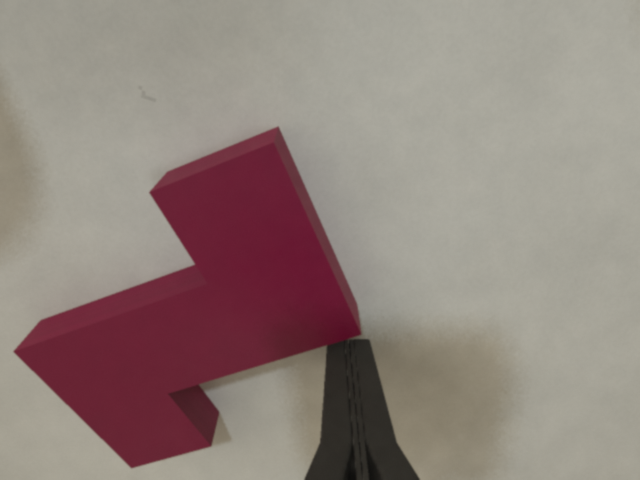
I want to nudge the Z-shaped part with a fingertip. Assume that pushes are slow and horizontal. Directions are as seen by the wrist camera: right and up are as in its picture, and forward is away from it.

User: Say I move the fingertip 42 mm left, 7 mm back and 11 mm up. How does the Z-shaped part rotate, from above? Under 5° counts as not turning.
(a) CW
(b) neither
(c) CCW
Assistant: c

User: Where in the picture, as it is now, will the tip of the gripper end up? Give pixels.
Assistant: [167, 322]

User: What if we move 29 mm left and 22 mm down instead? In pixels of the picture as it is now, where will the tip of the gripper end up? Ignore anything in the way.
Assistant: [228, 453]

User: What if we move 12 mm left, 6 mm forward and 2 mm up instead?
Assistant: [297, 348]
